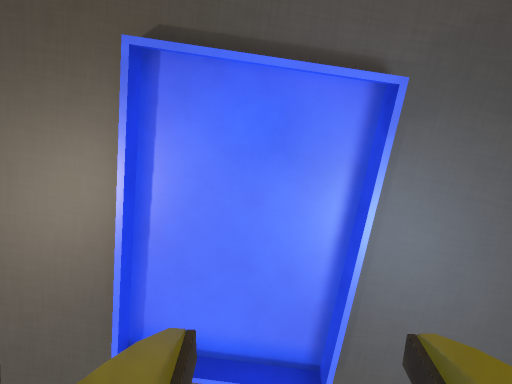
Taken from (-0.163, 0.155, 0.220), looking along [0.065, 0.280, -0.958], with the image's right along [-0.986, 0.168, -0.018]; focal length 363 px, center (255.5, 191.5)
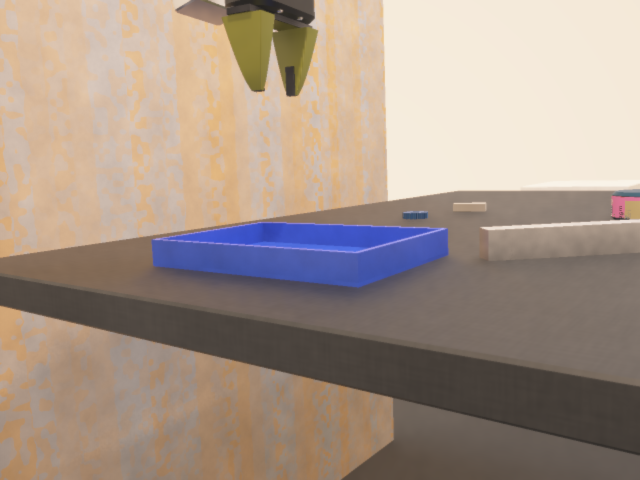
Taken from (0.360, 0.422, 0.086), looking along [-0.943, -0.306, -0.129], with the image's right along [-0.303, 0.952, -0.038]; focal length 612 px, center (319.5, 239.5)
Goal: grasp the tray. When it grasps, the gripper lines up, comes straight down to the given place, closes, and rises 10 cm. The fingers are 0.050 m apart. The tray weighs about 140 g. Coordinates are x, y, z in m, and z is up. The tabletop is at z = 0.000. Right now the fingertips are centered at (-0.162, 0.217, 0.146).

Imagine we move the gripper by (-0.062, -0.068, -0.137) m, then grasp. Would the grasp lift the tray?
No
